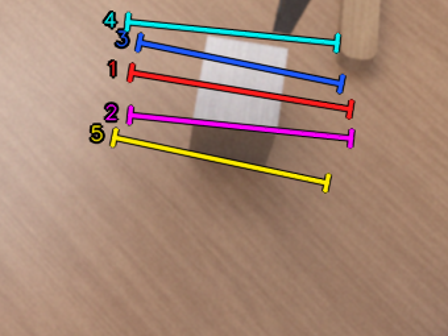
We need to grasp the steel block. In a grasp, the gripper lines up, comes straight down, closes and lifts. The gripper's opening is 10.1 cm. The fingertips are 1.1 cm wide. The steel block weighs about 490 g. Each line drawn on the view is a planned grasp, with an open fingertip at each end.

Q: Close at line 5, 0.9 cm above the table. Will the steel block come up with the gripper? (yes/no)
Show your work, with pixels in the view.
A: Open fingertips: (114, 137) and (326, 182)
Way in: clear.
The fingers overlap it by 3.0 cm from their tips.
Width at the pads: 3.6 cm
Once gripped, the pads press on it head-on.
Weight: about 490 g
Center of mass: (236, 103), 2.2 cm horizontally from the middle of where it's gripped
The pads can hold that.
Answer: yes
